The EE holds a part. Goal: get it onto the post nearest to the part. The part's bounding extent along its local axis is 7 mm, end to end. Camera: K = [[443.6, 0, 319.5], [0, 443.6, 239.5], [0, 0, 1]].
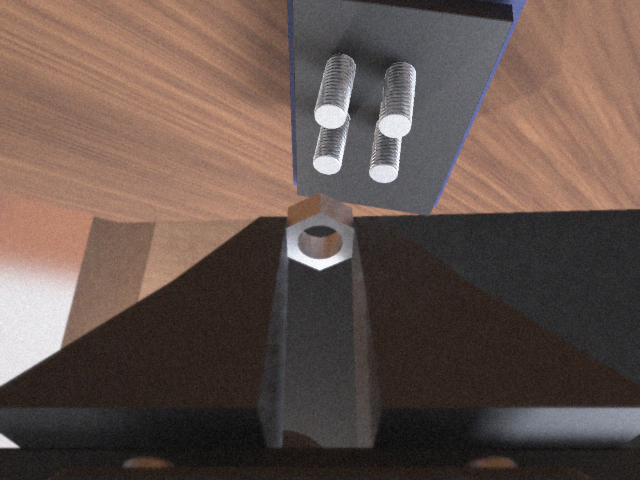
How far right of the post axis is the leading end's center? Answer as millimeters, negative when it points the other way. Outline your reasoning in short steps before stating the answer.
Leading end at (319, 221), post at (329, 117)
Gap along the axis ≈ 29.3 mm
Pushed straight on, it lands at (340, 120)
Its miss has a component of 11.5 px right
Scale that way ≈ 4.18 px/mm
Offset = 11.5 / 4.18 = 2.8 mm
Final answer: 2.8

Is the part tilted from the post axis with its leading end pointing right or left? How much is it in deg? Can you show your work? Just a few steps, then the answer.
Leading end at (319, 221)
10 mm back along its center line: (319, 254)
If it were straight, that would be at (311, 263)
The difference has a component of 6.3 px right
At about 5.22 px/mm, that's 6.3 / 5.22 = 1.2 mm
Its tail end leans asin(1.2 / 10) = 7° that way, so its leading end points left
Final answer: 7 deg left

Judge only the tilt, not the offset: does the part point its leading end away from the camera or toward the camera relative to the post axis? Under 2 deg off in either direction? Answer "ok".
away

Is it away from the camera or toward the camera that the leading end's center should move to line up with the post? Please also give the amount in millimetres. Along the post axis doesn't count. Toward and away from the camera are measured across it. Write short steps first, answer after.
Leading end at (319, 221), post at (329, 117)
Gap along the axis ≈ 29.3 mm
Pushed straight on, it lands at (340, 120)
Its miss has a component of 0.9 px away from the camera
Scale that way ≈ 3.12 px/mm
Offset = 0.9 / 3.12 = 0.3 mm
Final answer: 0.3 mm toward

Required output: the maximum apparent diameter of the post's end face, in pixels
32

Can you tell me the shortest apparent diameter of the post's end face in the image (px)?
24

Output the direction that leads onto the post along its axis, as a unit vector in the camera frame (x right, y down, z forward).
[0.17, -0.84, 0.51]

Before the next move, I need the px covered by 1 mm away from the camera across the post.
3.1

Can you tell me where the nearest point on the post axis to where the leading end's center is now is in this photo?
(307, 217)
